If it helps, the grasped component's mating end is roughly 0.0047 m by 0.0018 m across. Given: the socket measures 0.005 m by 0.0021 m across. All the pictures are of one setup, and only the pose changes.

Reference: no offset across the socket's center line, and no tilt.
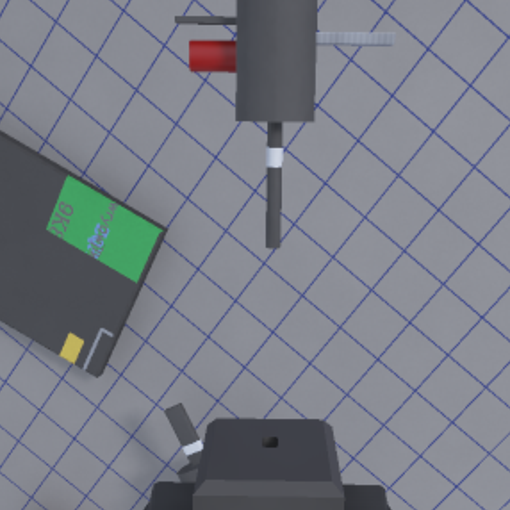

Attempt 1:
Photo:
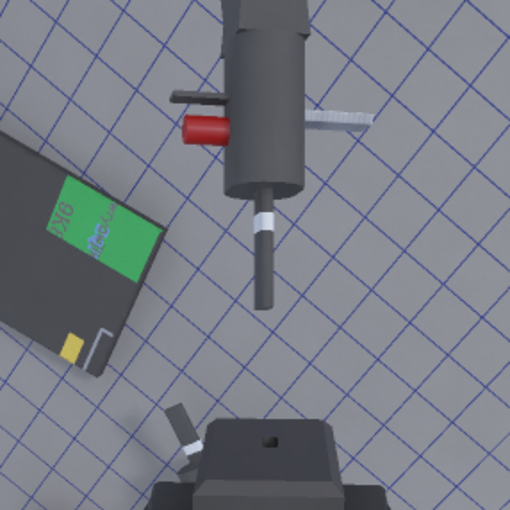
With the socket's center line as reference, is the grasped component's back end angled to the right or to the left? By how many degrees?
left, 1°
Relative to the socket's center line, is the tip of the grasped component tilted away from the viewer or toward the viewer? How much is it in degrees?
toward, 15°
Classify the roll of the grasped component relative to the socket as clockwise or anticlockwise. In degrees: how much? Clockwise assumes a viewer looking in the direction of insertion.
anticlockwise, 14°
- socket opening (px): (270, 442)

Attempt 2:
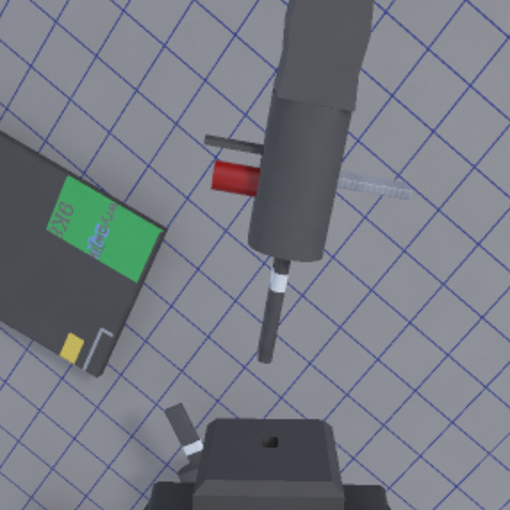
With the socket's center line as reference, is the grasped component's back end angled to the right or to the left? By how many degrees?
right, 9°
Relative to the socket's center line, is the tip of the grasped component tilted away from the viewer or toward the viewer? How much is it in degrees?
away, 6°
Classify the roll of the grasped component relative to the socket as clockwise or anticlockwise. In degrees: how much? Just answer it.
anticlockwise, 3°
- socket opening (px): (270, 442)
